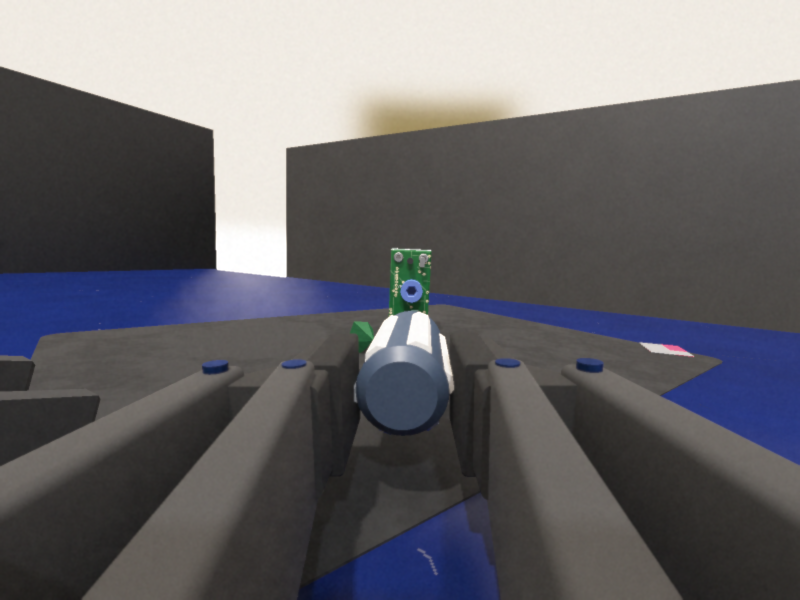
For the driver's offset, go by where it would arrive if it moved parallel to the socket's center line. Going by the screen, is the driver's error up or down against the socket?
The error is down on the screen.
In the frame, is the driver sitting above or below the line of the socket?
Below
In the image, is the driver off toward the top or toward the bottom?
Bottom
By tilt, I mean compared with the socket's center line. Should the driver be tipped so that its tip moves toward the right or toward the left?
Its tip should move toward the left.
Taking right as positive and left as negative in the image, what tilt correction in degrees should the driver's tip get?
-2°
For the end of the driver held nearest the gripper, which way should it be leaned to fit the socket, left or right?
right
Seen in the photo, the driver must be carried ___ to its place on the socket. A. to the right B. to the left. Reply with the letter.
B
